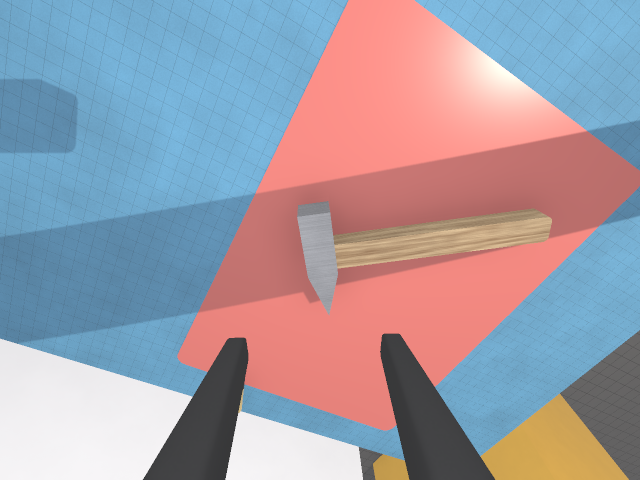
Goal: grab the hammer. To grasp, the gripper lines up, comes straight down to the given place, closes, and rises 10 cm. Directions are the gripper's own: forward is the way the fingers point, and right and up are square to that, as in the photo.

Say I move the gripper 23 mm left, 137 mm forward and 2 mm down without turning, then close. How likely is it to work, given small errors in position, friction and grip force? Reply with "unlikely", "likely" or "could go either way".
unlikely
